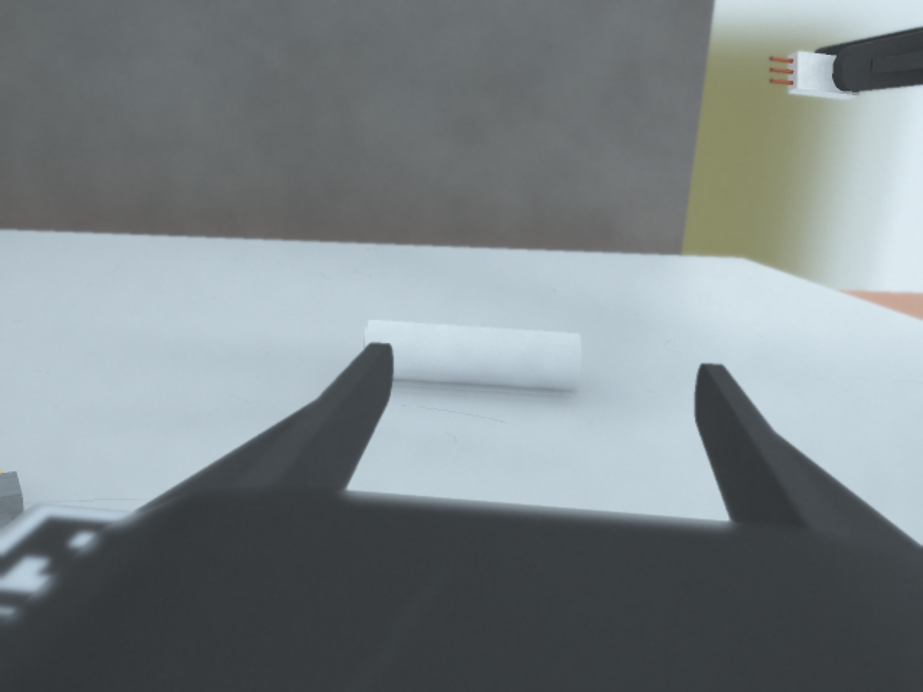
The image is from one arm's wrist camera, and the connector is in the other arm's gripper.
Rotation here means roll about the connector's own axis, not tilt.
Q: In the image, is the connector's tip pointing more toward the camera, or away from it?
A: toward
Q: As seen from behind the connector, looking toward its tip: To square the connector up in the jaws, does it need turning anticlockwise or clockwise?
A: anticlockwise
